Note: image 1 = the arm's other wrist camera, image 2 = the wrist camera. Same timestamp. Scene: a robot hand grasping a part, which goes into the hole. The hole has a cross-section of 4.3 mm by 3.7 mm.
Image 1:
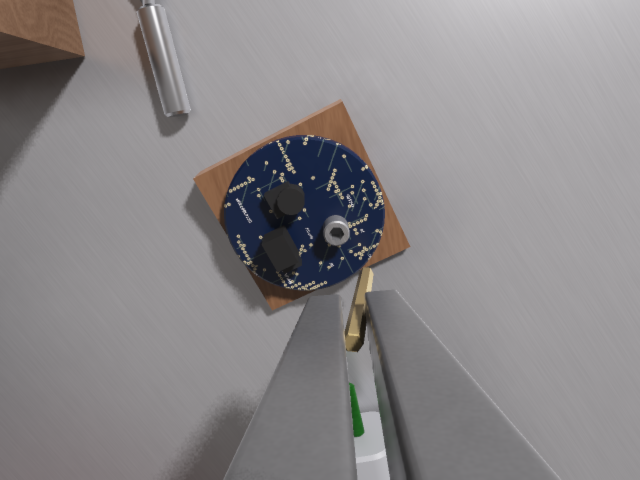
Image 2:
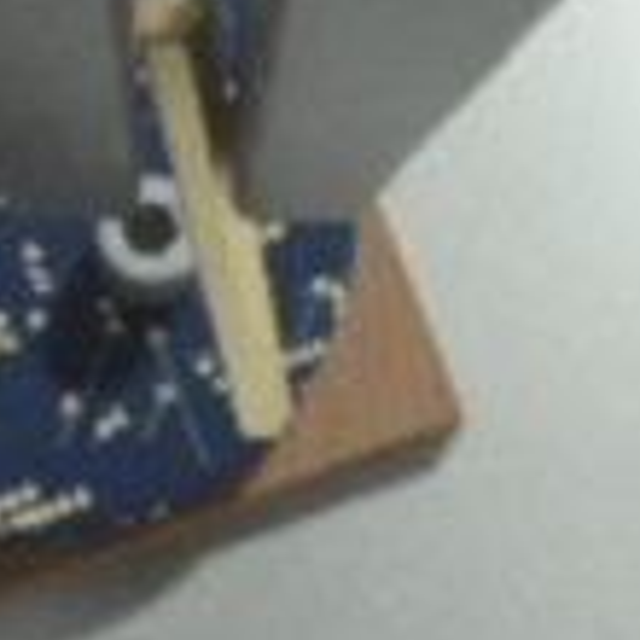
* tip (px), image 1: (366, 273)
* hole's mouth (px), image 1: (336, 233)
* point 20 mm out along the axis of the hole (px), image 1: (340, 261)
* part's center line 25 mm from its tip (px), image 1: (361, 299)
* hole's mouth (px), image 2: (149, 228)
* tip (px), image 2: (262, 413)
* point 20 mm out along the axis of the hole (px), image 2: (155, 135)
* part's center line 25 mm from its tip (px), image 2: (224, 247)
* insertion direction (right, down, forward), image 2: [-0.02, 0.11, 0.99]
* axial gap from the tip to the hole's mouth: 0.5 mm
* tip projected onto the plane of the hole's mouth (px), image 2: (262, 414)
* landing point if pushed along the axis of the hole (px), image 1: (366, 272)
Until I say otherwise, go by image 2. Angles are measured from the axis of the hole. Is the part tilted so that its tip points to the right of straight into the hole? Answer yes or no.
yes
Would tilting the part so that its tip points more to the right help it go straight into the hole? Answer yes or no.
no
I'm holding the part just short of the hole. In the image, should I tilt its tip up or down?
Up
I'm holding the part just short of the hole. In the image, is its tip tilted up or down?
Down
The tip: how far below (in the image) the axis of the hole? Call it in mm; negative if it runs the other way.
12.5
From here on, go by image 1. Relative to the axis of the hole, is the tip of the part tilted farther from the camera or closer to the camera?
farther
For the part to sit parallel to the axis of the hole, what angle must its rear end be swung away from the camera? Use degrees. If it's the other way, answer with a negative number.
11.1
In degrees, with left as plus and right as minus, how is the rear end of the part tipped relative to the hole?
+6.9°
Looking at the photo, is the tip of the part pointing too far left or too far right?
It's pointing too far right.
